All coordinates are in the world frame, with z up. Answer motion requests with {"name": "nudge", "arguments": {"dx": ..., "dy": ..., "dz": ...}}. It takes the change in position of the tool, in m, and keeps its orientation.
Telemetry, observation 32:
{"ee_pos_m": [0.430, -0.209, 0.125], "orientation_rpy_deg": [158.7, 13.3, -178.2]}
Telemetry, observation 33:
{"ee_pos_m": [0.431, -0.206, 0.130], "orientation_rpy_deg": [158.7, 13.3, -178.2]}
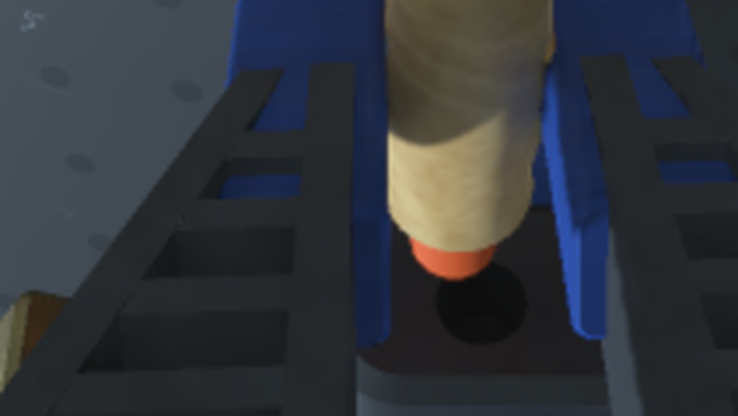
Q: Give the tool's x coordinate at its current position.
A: 0.431
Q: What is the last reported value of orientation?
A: [158.7, 13.3, -178.2]
